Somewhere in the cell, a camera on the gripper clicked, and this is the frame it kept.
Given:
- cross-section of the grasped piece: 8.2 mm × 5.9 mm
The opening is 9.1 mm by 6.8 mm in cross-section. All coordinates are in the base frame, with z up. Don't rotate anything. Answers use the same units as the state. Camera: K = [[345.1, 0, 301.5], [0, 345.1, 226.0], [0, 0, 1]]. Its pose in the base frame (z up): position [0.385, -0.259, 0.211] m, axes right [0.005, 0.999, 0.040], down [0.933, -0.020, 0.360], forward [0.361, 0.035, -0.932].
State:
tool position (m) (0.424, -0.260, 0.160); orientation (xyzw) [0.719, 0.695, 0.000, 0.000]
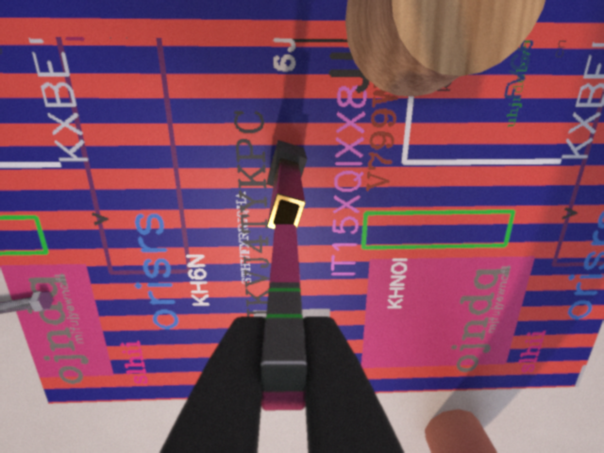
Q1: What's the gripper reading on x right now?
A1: 0.424
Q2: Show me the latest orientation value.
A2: [0.719, 0.695, 0.000, 0.000]
